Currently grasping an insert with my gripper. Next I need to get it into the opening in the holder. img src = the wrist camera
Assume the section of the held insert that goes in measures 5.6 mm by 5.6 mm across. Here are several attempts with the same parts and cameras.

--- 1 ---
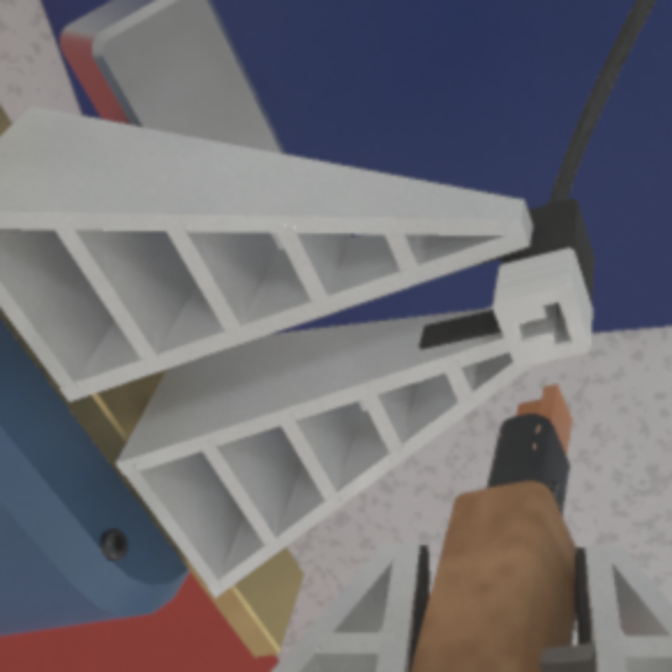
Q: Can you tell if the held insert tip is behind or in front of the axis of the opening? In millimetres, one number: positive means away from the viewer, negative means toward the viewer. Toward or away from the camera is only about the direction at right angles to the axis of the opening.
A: +3
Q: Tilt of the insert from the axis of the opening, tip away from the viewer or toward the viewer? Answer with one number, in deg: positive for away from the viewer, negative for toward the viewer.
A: -2
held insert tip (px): (543,405)
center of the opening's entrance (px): (542,328)

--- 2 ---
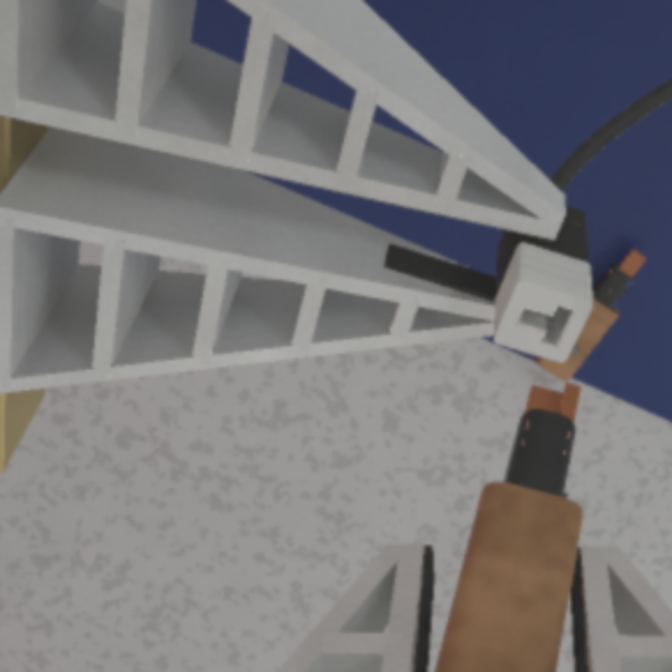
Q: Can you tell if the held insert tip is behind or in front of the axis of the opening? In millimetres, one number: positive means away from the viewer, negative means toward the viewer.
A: 0
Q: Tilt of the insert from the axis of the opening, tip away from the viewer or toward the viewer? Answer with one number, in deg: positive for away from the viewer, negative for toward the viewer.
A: -3
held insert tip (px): (552,396)
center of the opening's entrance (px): (542,323)

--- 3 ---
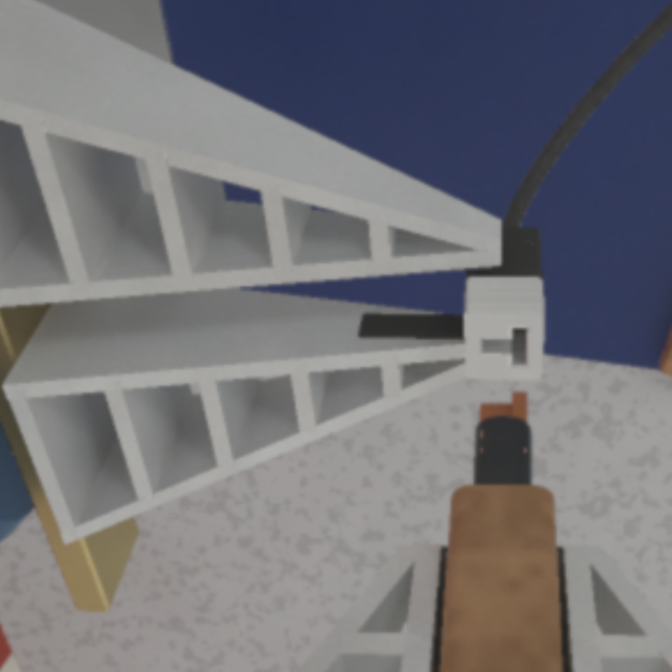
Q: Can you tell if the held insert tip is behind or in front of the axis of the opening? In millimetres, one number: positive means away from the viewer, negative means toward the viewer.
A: 0
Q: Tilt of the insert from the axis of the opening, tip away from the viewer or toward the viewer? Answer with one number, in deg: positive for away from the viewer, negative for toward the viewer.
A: 0
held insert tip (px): (503,409)
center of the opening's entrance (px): (503,347)

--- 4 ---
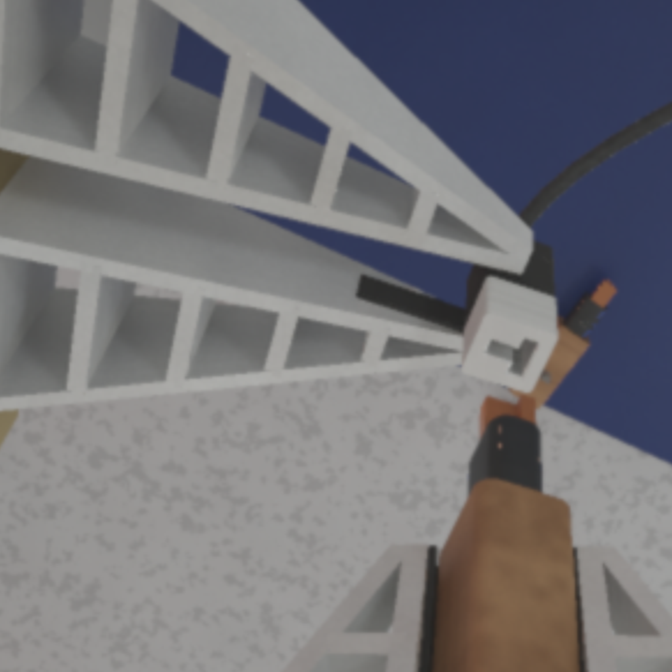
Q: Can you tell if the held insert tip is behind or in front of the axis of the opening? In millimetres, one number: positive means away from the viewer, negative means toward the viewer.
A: -2
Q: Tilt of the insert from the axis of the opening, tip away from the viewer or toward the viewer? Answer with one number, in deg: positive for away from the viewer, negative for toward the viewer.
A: 0
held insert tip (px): (505,407)
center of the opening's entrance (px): (508,354)

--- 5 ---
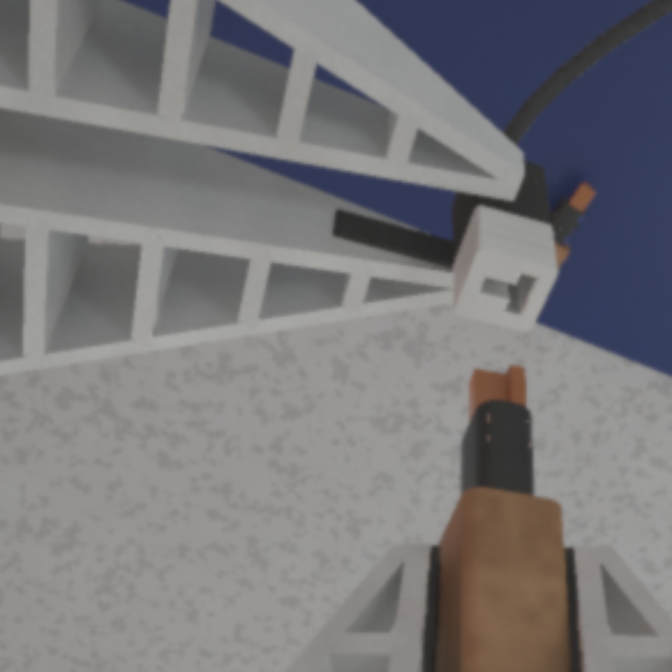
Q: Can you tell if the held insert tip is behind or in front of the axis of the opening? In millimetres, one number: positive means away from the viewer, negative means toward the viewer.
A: +4
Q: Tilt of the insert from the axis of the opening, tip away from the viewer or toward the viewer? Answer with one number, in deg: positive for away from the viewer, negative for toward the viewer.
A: -6
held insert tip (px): (495,377)
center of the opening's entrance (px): (505,292)

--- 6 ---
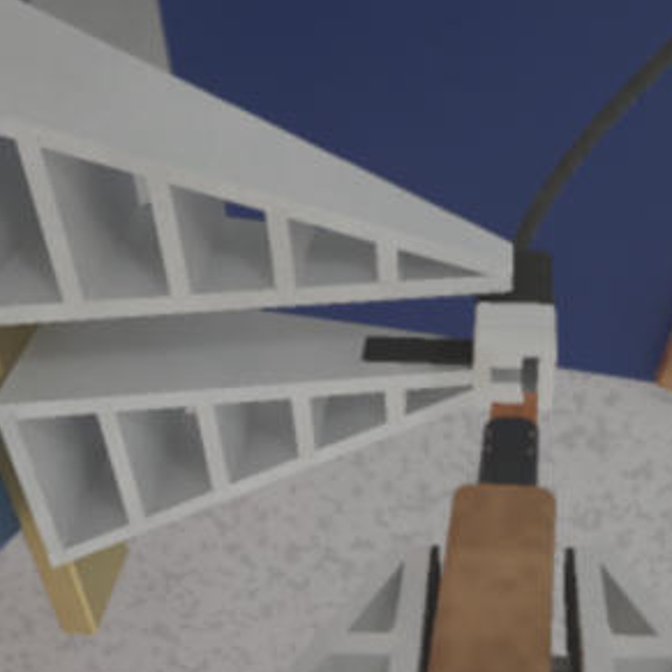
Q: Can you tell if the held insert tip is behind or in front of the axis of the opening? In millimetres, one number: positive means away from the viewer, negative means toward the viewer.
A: 0
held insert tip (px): (514,409)
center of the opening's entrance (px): (514,377)

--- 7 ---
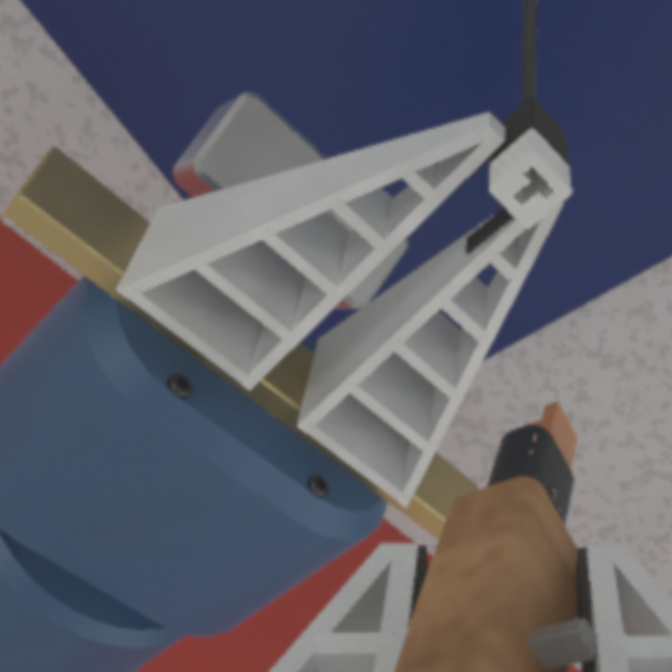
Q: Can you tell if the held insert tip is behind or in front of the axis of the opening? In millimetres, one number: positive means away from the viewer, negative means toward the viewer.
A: -2
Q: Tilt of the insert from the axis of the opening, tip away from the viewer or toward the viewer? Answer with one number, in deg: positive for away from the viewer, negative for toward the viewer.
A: +5
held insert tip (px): (547,424)
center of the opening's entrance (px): (530,191)
